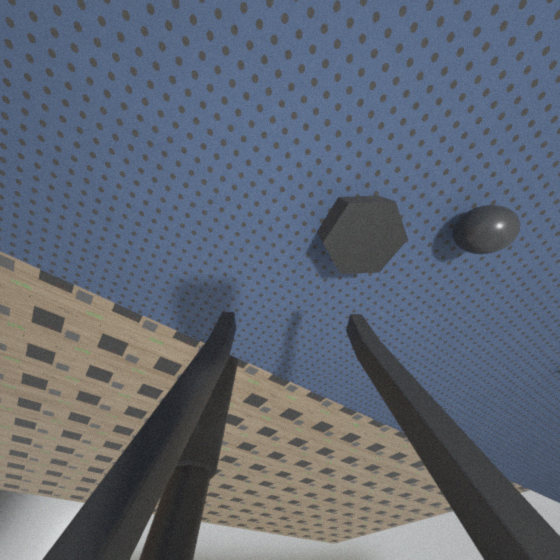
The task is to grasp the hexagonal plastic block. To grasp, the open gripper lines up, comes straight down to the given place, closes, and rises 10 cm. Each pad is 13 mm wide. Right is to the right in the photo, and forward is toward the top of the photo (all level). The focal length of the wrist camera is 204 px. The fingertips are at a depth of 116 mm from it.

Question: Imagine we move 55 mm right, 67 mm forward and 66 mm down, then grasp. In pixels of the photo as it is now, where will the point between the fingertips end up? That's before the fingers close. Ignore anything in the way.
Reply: (369, 181)

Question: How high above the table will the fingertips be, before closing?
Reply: 11 mm

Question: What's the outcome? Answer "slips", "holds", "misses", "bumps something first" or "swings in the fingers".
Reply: misses
